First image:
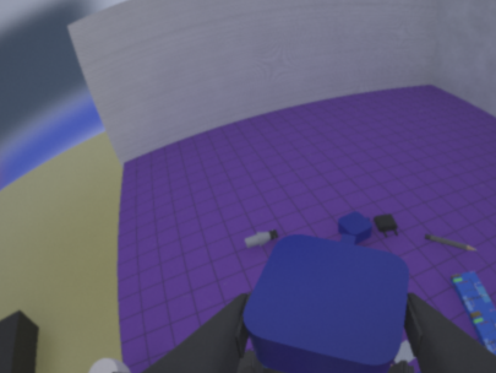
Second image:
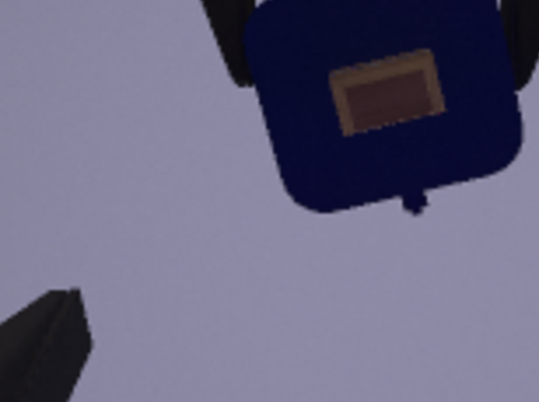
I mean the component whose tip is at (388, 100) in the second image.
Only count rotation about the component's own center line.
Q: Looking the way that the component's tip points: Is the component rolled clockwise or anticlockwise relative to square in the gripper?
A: Clockwise

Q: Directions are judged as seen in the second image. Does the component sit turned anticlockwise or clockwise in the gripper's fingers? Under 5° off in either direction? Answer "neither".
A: Anticlockwise

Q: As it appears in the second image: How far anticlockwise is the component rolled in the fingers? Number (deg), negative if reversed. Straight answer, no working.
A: 15
